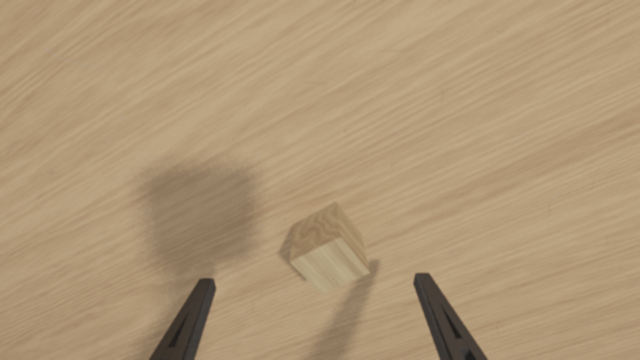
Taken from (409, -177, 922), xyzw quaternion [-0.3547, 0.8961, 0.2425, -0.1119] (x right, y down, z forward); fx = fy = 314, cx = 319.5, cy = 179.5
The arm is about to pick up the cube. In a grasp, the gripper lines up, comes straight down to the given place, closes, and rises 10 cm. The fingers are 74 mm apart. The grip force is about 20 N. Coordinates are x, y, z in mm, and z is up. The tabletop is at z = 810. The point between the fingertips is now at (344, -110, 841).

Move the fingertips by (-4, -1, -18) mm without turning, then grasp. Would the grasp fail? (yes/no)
no
